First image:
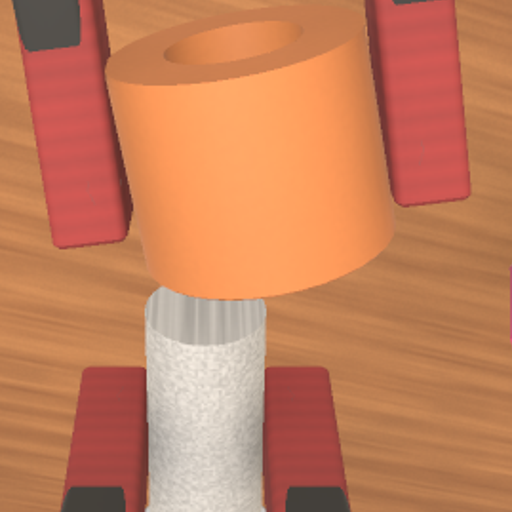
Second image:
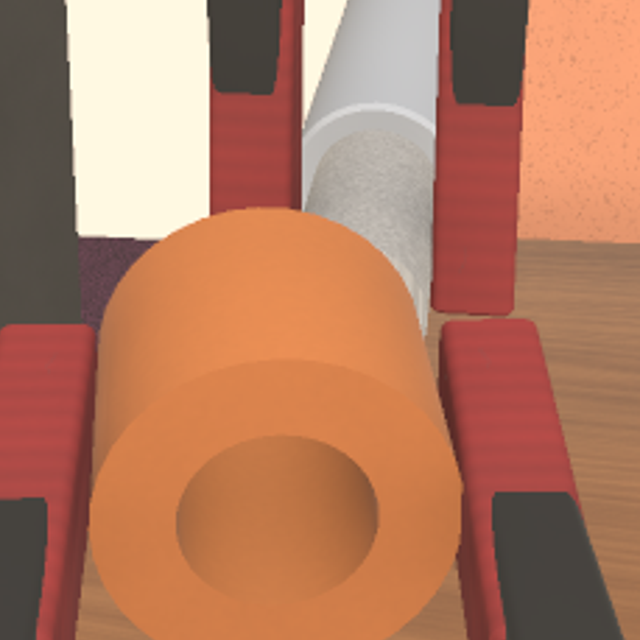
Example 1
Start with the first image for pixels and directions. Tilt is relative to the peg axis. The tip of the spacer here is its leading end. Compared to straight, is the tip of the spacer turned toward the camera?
Yes
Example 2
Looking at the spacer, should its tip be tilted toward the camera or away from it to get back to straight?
away
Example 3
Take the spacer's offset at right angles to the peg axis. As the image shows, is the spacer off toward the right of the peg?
Yes
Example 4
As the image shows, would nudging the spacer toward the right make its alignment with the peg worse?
Yes
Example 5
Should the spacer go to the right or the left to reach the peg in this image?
The left
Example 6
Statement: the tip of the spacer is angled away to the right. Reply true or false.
true
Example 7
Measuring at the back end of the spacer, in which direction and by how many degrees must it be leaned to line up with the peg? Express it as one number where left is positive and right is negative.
-11°
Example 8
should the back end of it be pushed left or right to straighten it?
right
